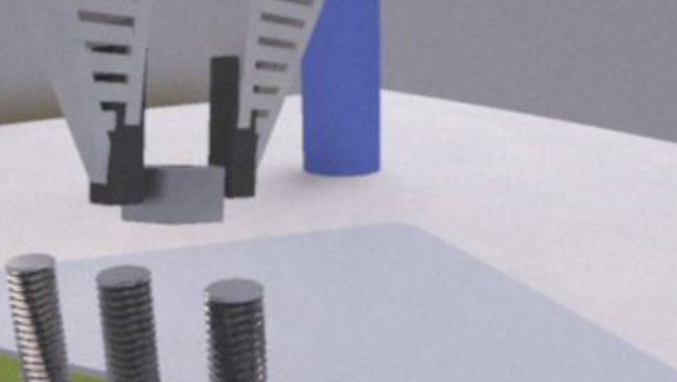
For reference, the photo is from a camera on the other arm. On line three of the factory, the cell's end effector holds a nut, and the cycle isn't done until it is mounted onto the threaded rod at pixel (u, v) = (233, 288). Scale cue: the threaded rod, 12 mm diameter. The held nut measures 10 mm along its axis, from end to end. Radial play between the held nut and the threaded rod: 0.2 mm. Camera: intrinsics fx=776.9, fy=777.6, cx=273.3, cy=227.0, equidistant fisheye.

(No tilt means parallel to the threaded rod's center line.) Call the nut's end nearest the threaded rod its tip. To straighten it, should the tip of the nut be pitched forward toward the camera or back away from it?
The tip should be pitched back away from the camera.

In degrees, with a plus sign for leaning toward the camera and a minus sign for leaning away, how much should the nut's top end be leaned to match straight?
+9.1°

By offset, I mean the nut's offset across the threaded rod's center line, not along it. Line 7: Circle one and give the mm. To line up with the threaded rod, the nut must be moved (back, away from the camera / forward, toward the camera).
Forward, toward the camera, 7.6 mm

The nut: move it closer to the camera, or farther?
Closer

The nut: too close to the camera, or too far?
Too far

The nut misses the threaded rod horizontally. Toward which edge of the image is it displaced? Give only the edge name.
left

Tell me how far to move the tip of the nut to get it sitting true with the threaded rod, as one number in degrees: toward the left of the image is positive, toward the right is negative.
-4.0°

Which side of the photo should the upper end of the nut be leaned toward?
The left.
